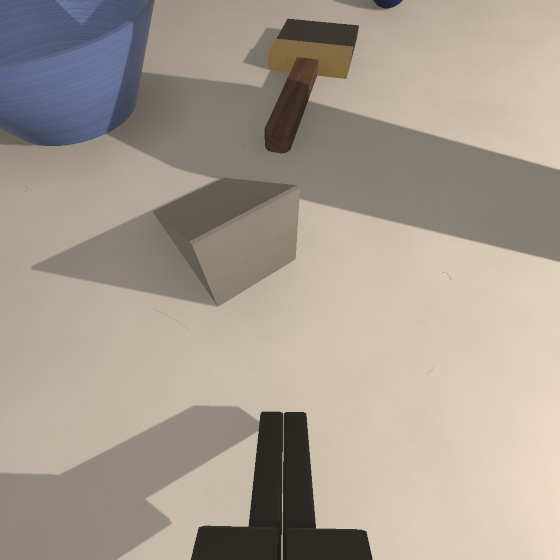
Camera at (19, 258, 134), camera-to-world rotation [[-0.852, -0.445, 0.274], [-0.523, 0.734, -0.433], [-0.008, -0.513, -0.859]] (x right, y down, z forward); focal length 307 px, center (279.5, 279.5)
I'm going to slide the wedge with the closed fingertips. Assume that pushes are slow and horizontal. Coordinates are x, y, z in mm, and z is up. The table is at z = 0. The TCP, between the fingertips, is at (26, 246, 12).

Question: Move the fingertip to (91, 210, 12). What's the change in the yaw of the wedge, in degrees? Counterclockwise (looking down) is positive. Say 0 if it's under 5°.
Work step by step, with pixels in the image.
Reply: The push goes from (283, 419) to (206, 270).
In the image, it goes mostly up.
The center of mass is at (226, 228). Projected to the push's height, it's at (228, 234).
The push's line passes left of the center of mass.
Pushing up, left of the center of mass, turns it clockwise.
Answer: -17

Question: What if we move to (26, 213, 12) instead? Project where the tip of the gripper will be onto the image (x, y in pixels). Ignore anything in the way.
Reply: (325, 343)

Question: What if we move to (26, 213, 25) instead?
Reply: (329, 331)
